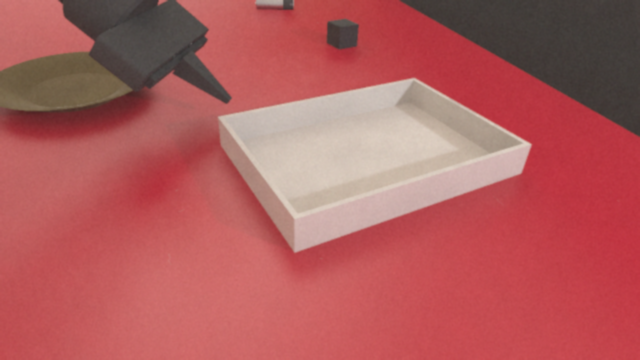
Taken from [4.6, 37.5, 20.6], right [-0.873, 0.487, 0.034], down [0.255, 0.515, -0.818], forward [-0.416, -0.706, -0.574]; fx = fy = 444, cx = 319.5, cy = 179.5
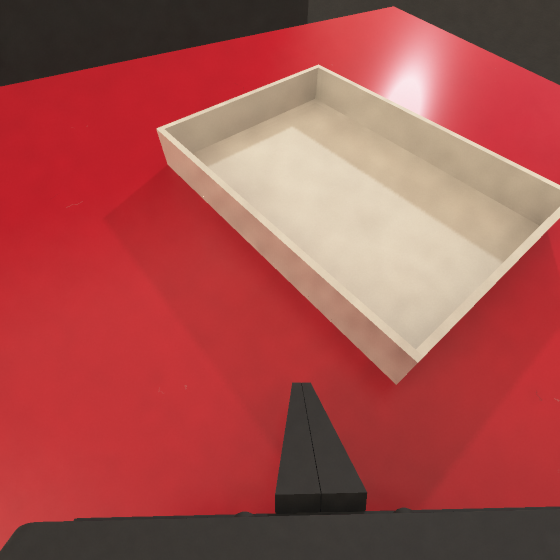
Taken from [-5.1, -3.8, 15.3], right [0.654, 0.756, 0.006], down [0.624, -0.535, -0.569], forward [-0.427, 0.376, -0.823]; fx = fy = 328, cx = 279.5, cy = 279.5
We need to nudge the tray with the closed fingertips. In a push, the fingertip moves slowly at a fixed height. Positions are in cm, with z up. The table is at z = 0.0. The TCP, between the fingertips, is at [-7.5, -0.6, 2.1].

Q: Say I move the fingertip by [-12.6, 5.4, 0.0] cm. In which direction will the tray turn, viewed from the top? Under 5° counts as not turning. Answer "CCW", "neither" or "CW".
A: CW
